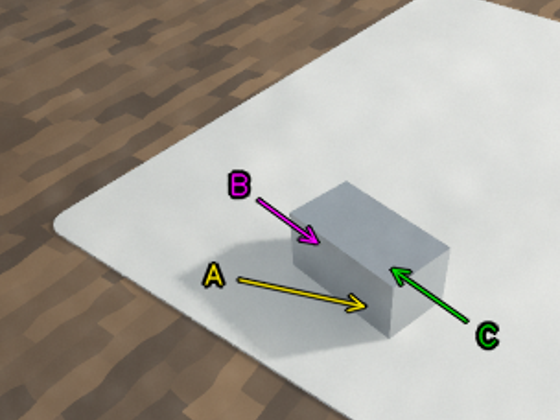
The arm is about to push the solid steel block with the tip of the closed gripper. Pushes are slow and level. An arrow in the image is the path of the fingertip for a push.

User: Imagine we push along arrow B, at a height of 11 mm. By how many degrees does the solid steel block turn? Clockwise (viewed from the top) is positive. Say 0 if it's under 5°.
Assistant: -10

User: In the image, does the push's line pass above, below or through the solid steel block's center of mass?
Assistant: Below it

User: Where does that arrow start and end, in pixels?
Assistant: From (258, 200) to (316, 242)
